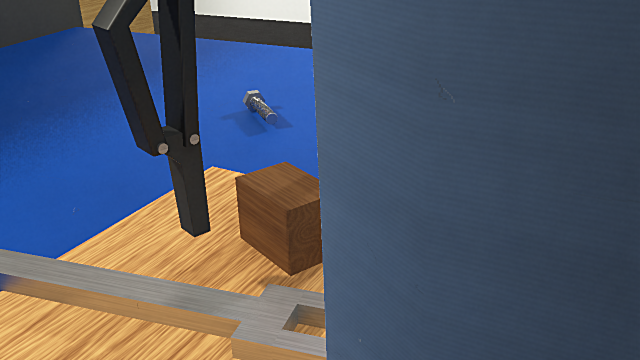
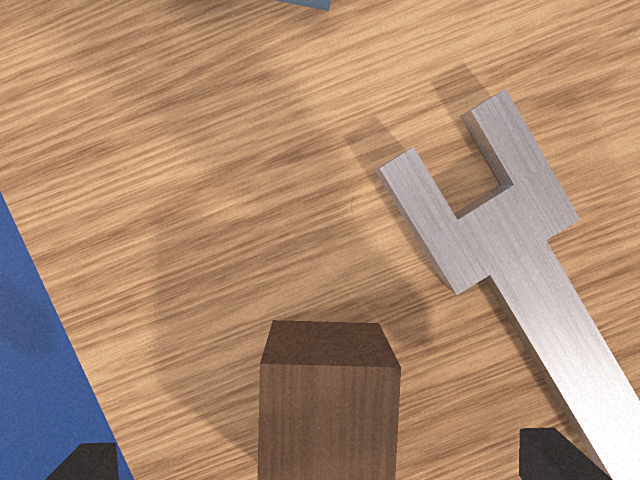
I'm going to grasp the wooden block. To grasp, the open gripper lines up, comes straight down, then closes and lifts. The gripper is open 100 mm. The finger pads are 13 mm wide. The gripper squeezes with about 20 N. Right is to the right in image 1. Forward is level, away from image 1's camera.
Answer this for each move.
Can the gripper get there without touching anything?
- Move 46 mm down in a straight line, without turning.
No
